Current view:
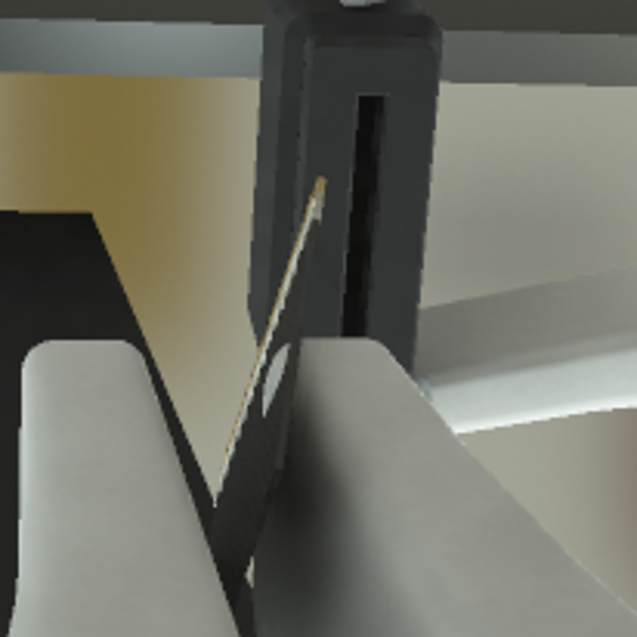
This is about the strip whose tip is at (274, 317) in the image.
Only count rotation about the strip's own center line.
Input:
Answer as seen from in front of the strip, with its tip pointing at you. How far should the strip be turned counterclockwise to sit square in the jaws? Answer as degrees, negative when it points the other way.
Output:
-14
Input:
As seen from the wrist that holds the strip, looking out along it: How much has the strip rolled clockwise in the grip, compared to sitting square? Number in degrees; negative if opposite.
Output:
14
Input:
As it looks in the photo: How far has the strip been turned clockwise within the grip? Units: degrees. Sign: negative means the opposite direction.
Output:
14
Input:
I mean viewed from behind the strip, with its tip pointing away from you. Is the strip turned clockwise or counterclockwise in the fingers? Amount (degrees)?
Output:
clockwise, 14°
